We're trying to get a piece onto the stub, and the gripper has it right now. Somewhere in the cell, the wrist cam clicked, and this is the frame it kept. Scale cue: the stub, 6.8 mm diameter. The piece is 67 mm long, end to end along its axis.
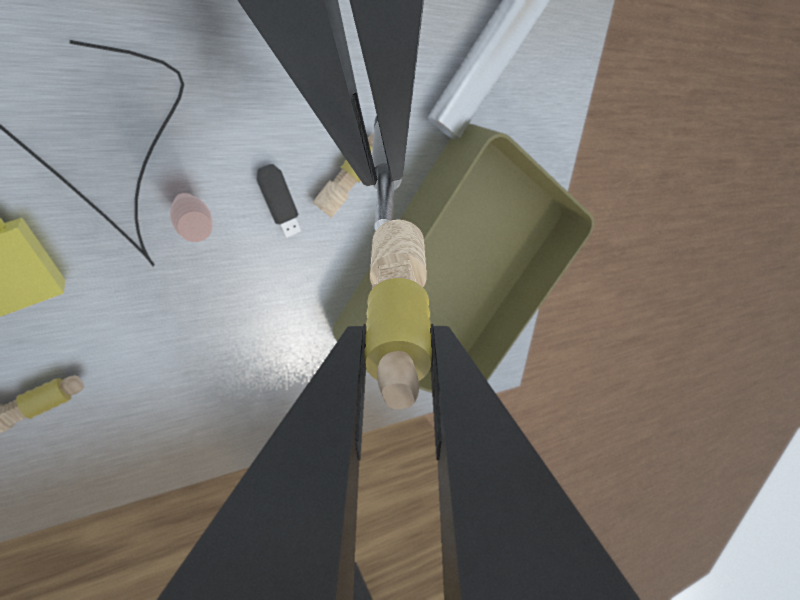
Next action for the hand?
Tilt the piece's rear end 2.7 degrees away from the camera, pivoting on its leading end. Move the piece 5.1 mm left and 2.0 mm away from the camera. Then push it straight on.

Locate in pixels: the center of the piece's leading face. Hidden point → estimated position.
(398, 241)

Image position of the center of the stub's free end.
(383, 226)

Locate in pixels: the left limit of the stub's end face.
(374, 226)

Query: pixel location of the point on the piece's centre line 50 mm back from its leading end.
(398, 346)

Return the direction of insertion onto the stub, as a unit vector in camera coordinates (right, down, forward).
[0.00, -0.67, 0.74]

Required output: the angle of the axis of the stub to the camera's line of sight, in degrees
33.4 degrees

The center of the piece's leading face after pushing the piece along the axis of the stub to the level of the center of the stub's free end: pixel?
(398, 222)

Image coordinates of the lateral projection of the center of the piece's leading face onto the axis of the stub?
(383, 246)

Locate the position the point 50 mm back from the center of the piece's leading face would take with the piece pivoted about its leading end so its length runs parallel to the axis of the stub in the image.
(398, 352)
